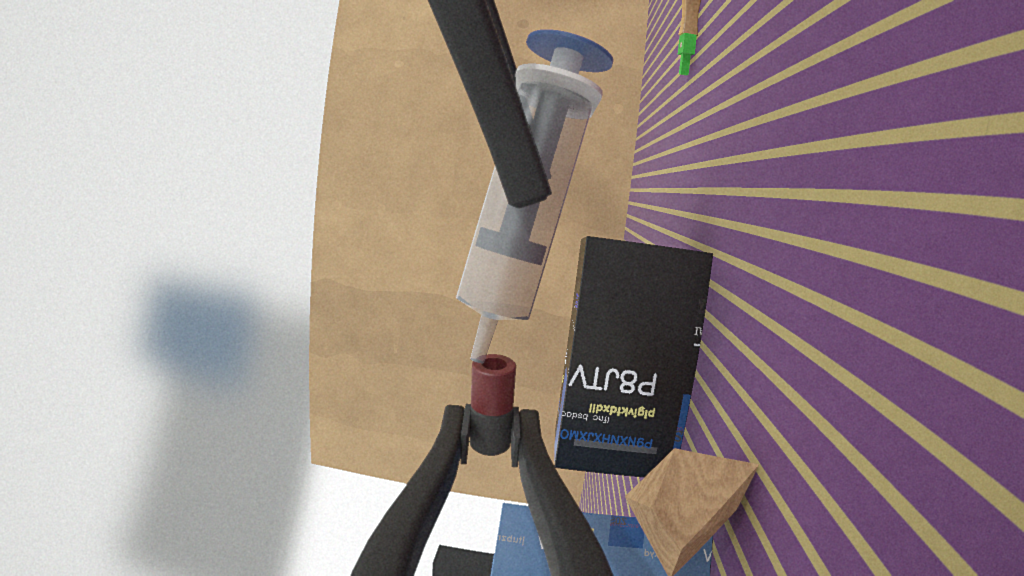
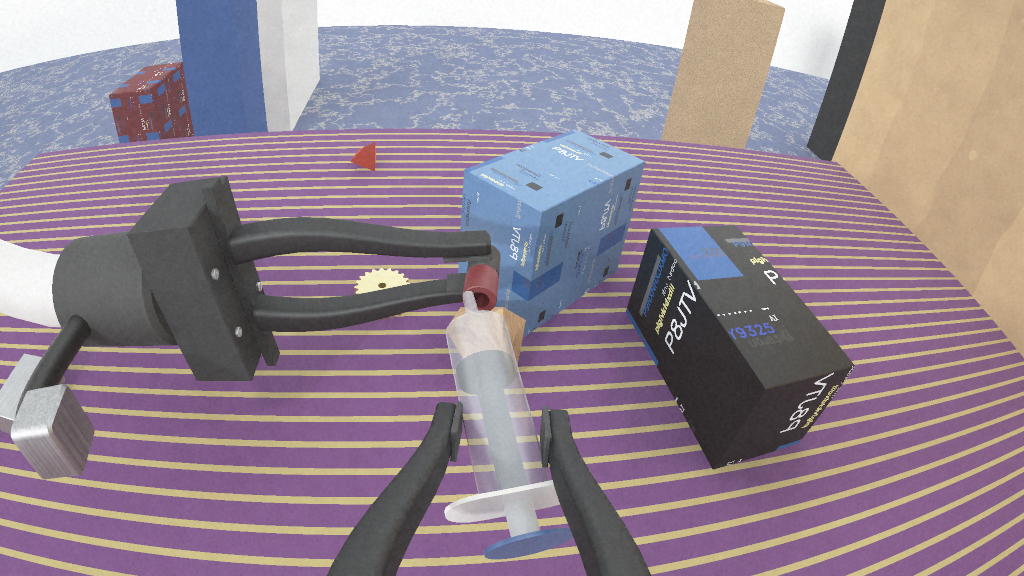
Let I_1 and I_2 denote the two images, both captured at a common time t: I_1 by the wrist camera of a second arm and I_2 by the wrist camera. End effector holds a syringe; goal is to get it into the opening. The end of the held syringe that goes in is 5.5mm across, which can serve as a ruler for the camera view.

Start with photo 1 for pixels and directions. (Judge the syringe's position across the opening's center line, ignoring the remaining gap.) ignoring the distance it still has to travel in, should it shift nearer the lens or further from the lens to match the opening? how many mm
further from the lens, 4.1 mm
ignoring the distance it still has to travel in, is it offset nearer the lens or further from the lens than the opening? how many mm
nearer the lens, 4.1 mm
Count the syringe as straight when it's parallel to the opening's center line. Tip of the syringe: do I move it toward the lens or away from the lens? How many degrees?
Away from the lens, 14.8°
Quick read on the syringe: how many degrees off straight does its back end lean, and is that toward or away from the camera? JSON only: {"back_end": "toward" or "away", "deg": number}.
{"back_end": "away", "deg": 14.8}
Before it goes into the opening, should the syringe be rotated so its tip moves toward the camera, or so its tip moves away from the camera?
It should be rotated so its tip moves away from the camera.
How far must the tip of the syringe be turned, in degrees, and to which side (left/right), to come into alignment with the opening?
13.6 degrees, right
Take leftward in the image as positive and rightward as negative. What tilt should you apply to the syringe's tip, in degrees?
-13.6°
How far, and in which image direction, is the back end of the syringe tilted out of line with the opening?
13.6° to the right
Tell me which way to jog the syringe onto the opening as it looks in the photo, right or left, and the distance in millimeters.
Right, 5.5 millimeters
